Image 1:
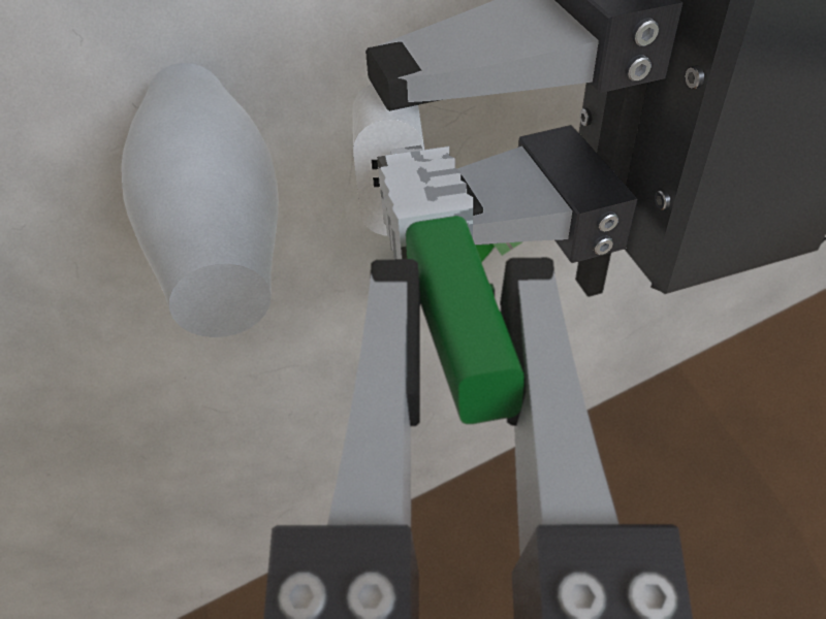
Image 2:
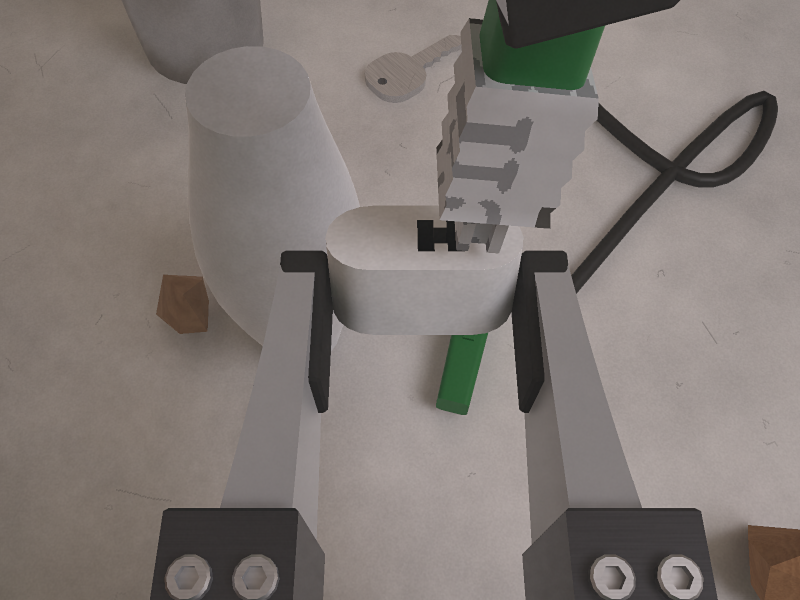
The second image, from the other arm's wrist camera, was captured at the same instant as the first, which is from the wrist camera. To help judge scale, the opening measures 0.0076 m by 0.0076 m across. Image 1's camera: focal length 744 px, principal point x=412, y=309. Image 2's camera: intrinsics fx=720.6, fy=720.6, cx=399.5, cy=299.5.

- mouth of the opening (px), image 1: x=389, y=172
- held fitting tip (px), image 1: x=406, y=160
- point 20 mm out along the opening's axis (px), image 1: x=394, y=230
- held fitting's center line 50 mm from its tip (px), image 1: x=457, y=304
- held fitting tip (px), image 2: x=476, y=236
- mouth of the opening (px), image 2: x=440, y=235
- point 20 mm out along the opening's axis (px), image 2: x=446, y=133
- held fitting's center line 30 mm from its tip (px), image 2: x=524, y=78
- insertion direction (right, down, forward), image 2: [0.00, 0.67, 0.74]
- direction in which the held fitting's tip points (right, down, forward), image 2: [-0.12, 0.58, 0.81]
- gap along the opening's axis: 3.4 mm
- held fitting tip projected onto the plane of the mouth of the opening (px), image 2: x=474, y=251
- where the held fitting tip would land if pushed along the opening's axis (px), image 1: x=405, y=151

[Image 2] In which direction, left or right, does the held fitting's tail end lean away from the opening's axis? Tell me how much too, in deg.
right, 7 degrees

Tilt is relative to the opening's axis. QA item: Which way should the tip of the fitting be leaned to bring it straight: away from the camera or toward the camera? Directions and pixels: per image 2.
The tip should be leaned 6° toward the camera.

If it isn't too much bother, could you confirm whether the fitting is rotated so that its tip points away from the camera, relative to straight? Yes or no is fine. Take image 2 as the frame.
Yes

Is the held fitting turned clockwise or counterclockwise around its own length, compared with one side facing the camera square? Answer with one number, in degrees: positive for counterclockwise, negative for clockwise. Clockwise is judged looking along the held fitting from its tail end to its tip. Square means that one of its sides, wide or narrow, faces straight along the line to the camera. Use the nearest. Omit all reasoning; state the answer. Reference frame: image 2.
16

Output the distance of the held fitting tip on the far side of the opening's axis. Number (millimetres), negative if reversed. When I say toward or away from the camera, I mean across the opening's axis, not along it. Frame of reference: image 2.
-3.2

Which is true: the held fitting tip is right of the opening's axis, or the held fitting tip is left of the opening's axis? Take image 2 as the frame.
right

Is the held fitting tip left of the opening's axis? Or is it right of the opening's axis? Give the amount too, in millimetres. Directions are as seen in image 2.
right, 5.7 mm

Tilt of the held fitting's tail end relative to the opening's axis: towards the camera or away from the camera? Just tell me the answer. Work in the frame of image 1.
towards
